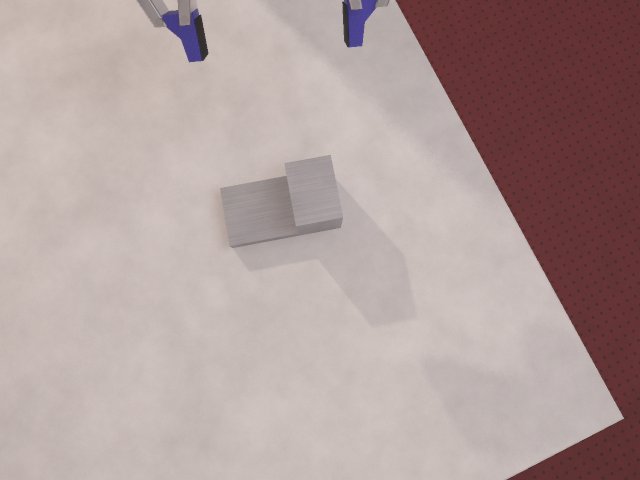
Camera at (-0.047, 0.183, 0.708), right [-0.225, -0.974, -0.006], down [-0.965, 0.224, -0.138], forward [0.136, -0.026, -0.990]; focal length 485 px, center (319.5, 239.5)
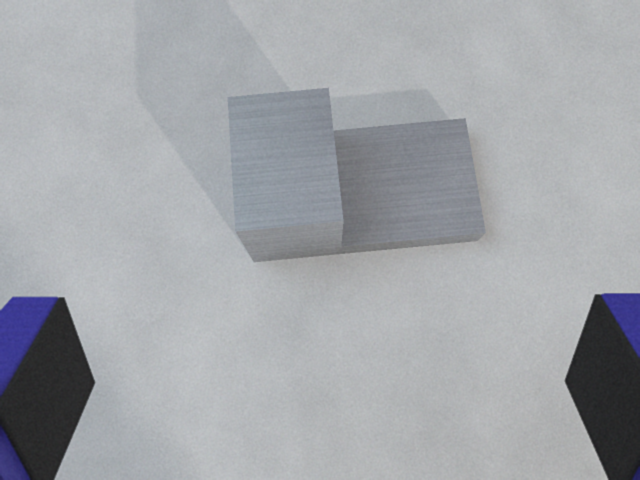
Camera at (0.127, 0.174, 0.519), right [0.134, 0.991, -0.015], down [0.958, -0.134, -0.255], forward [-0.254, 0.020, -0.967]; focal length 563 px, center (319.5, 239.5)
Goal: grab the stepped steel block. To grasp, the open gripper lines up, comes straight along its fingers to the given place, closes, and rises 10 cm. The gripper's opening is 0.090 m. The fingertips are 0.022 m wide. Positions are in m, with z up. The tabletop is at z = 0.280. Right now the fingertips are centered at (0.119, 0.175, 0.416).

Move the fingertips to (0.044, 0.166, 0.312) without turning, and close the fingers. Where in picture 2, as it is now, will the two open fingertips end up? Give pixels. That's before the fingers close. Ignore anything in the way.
(166, 175) and (395, 173)

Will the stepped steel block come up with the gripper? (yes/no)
yes

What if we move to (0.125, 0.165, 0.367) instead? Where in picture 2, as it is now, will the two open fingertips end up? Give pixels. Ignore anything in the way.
(122, 383) and (465, 382)

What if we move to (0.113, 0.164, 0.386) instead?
(87, 333) and (469, 331)

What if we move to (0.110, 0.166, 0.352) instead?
(143, 331) and (448, 330)

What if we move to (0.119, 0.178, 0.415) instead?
(103, 339) and (593, 337)

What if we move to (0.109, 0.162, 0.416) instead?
(11, 295) and (495, 292)
